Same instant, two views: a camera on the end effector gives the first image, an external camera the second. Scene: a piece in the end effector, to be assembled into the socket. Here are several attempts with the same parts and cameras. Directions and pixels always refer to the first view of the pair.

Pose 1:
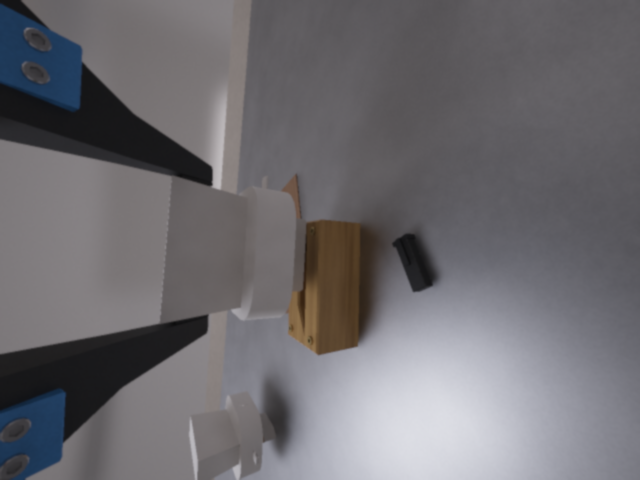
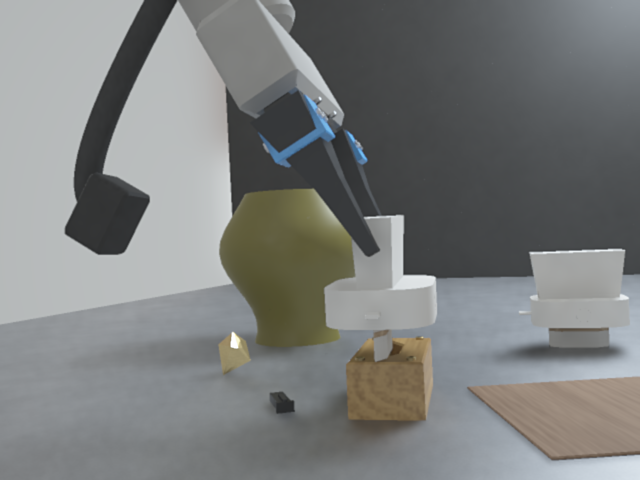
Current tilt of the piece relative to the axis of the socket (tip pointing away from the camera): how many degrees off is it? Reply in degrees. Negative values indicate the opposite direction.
0
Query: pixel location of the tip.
[302, 254]
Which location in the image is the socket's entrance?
[301, 283]

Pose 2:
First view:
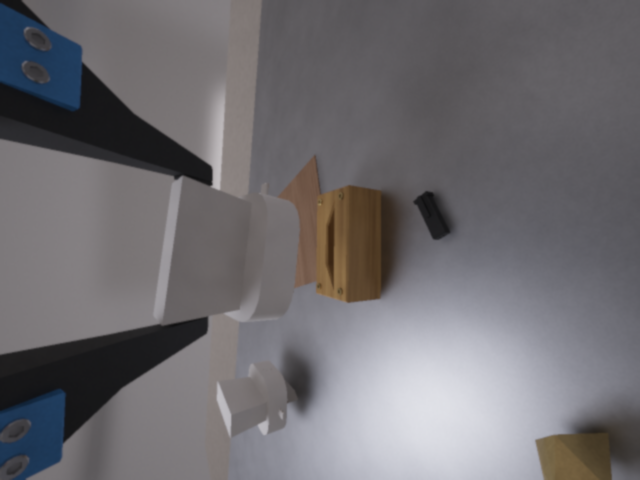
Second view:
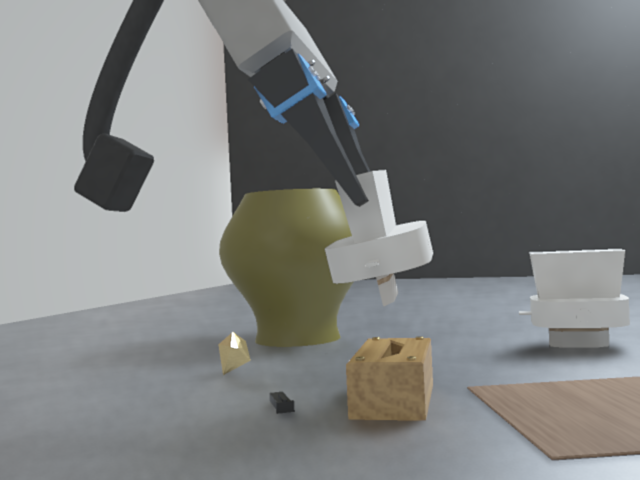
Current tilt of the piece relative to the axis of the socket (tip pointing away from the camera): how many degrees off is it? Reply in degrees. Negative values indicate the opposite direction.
+10
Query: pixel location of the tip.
[294, 260]
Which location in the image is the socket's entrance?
[329, 244]

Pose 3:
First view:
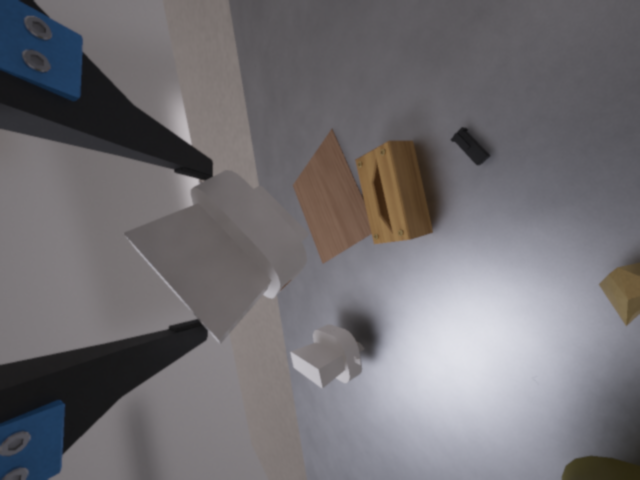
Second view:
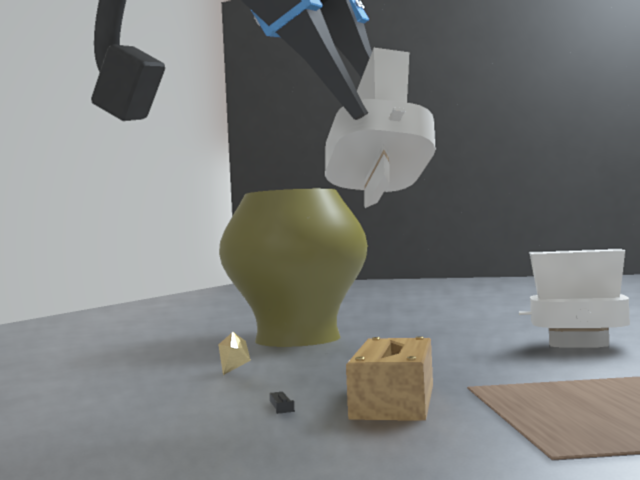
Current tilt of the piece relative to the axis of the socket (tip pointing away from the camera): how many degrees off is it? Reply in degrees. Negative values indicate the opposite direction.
+5
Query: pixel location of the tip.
[284, 211]
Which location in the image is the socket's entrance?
[379, 197]

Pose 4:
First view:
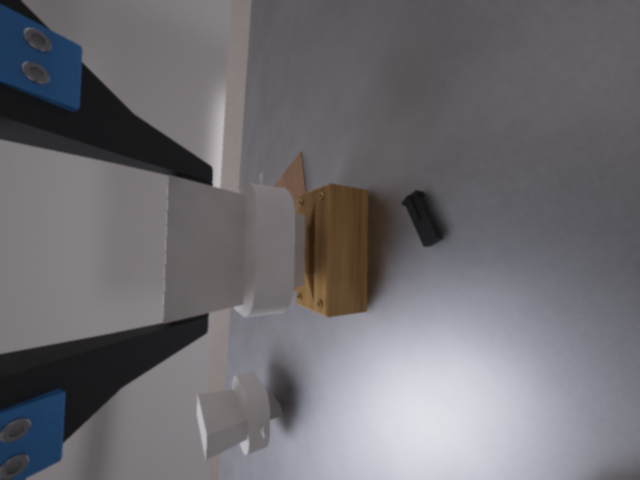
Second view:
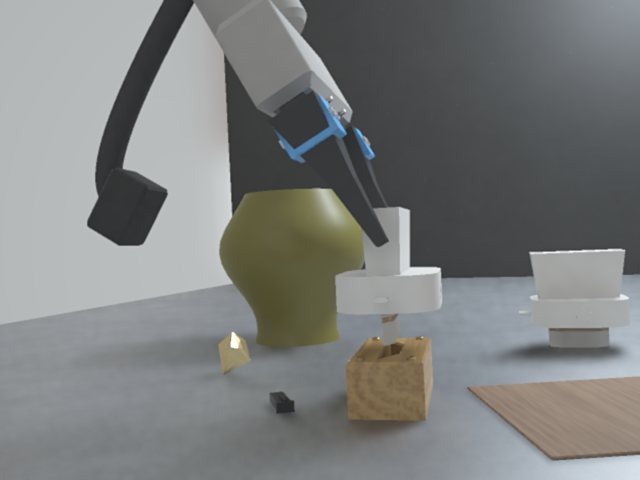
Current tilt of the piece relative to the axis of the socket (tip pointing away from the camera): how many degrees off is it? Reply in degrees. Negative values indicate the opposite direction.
0
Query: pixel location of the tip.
[302, 250]
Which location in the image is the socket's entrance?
[310, 250]

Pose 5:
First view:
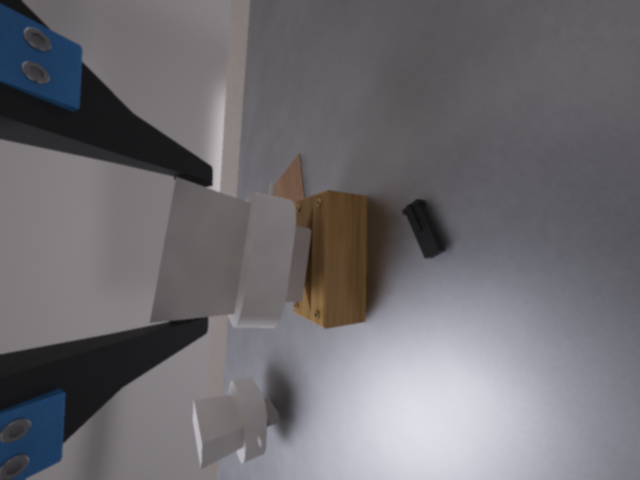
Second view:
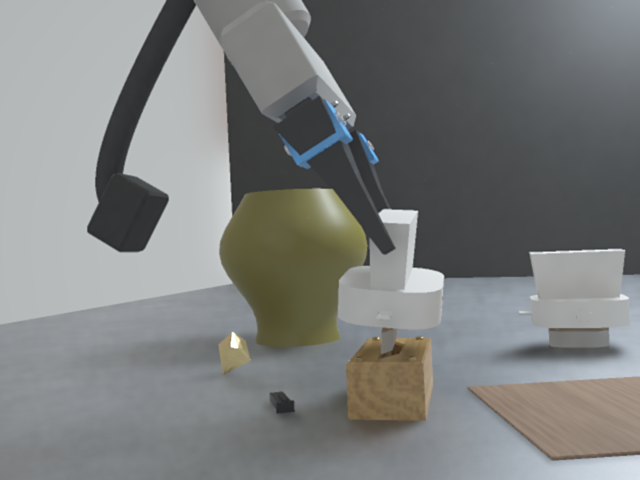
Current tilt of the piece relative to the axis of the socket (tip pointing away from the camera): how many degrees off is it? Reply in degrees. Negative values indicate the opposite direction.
-5
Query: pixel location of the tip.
[305, 264]
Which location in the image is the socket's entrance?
[307, 258]
